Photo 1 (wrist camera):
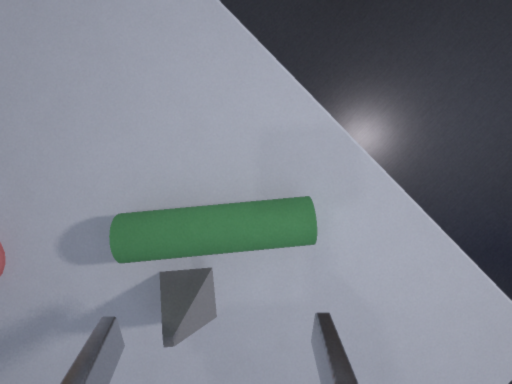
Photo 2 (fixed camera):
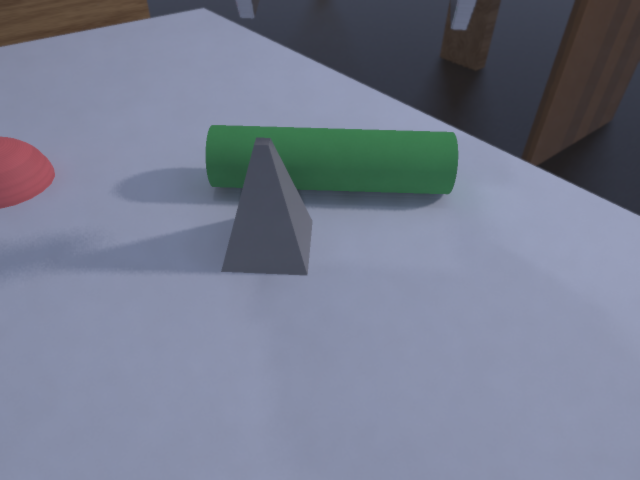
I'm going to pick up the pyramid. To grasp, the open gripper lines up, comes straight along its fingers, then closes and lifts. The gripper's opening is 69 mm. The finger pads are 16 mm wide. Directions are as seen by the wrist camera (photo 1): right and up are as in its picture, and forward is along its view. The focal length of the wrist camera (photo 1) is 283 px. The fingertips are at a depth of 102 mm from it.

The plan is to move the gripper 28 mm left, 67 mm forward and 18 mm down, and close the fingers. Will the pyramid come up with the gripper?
Yes

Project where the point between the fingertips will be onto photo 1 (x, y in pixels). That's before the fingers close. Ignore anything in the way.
[185, 306]

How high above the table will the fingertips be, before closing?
25 mm

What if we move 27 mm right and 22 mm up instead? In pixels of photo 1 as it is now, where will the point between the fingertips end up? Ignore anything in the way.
[293, 269]

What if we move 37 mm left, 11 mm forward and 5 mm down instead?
[129, 328]
